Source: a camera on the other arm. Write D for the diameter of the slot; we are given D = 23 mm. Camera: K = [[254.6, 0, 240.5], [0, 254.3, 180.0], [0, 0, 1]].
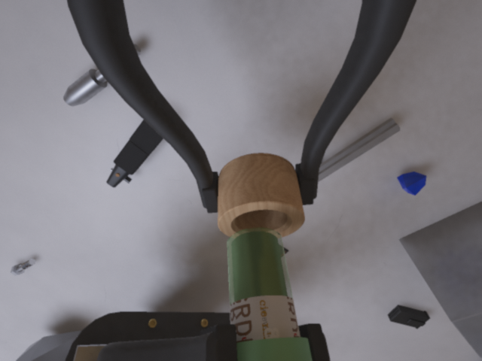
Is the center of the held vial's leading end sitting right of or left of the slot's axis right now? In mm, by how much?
Left, 3.4 mm

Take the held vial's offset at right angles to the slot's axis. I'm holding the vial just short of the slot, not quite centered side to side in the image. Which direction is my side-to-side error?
Leftward.
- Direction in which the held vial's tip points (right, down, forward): [-0.07, -0.79, 0.61]
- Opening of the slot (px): (261, 224)
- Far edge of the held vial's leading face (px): (255, 248)
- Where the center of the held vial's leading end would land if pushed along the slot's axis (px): (253, 223)
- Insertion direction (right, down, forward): [-0.04, -0.81, 0.59]
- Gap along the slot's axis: 7.1 mm
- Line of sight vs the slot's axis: 64°

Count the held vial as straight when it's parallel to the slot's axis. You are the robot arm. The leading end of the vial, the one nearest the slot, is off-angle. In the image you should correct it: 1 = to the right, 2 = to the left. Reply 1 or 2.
1

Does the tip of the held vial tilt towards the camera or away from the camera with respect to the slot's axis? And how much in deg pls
Away, 1°

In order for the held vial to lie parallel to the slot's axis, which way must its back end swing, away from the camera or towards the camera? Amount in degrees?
Away, 1°
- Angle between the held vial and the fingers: 92°
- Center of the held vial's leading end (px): (254, 238)
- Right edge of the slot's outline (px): (288, 222)
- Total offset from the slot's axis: 4.0 mm
